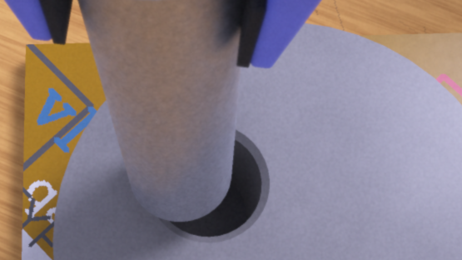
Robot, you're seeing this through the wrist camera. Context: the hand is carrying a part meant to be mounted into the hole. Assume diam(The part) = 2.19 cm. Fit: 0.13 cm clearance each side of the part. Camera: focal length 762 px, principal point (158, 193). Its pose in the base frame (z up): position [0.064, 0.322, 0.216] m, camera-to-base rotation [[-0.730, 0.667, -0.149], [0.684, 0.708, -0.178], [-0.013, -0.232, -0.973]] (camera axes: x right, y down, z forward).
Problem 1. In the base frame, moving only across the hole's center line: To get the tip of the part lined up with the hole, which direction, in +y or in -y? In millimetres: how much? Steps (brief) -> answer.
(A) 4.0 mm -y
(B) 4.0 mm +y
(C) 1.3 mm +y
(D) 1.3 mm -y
Move right ≈ 6.3 mm, along [-0.73, 0.68, 0.00]
Move down in the image ≈ -0.4 mm, along [0.68, 0.73, 0.00]
y: 6.3 × 0.68 + -0.4 × 0.73 = 4.0 mm
=> B
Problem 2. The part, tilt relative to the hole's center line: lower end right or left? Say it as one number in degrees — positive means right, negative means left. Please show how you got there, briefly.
Lower end at (180, 175)
50 mm back along its center line: (169, 64)
If it were straight, that would be at (185, 92)
The difference has a component of 15.4 px left
At about 6.52 px/mm, that's 15.4 / 6.52 = 2.4 mm
Its upper end leans asin(2.4 / 50) = 3° that way, so its lower end points right
=> 3
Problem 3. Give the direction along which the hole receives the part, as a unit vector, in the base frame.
[0.00, 0.00, -1.00]
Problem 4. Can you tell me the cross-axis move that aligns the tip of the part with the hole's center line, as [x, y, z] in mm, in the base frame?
[-4.8, 4.0, 0.0]
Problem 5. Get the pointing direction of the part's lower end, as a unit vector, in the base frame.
[0.03, 0.10, -0.99]
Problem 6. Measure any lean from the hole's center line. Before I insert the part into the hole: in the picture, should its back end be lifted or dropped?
Dropped
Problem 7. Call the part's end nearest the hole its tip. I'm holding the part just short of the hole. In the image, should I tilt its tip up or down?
Up
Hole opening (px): (207, 181)
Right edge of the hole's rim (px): (262, 181)
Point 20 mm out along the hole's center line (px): (212, 157)
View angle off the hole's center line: 15 deg
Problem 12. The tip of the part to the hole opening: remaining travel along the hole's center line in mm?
Hard to tell from nearly end-on: probably 0 to 10 mm. A look from the side would help.
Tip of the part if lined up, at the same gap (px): (209, 174)
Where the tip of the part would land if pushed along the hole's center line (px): (180, 183)
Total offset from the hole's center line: 6.3 mm
